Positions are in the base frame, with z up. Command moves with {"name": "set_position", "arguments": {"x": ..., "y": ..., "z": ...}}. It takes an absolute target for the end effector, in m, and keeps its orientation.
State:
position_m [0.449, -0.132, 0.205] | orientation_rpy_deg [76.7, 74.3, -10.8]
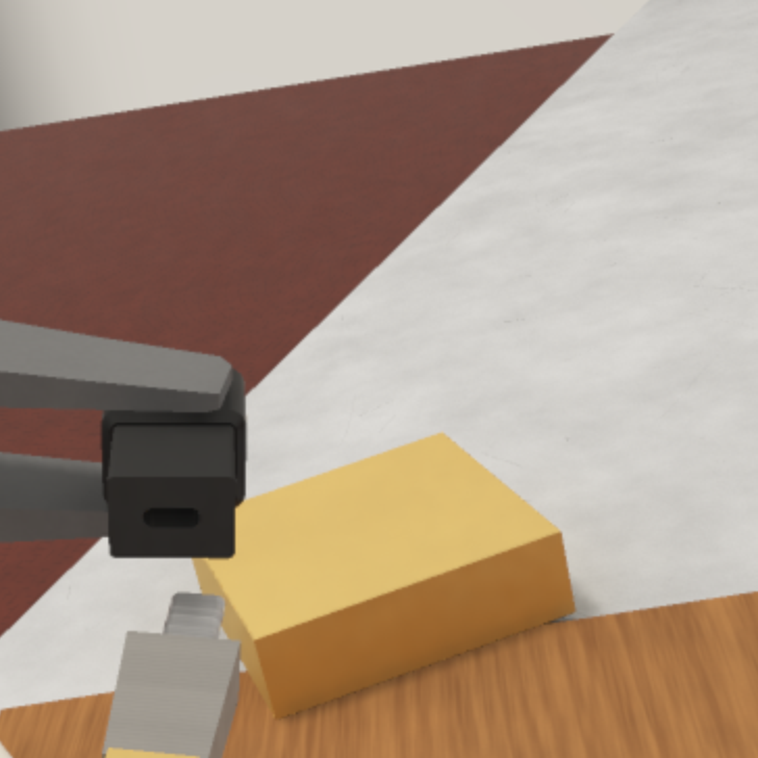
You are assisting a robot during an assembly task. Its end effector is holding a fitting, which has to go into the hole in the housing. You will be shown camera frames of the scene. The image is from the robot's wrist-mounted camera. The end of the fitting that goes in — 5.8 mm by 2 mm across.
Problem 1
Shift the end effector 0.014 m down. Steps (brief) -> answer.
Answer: Now at [0.449, -0.132, 0.205]
Move by [0.000, 0.000, -0.014]
x: 0.449 + 0.000 = 0.449
y: -0.132 + 0.000 = -0.132
z: 0.205 - 0.014 = 0.191
=> {"name": "set_position", "arguments": {"x": 0.449, "y": -0.132, "z": 0.191}}
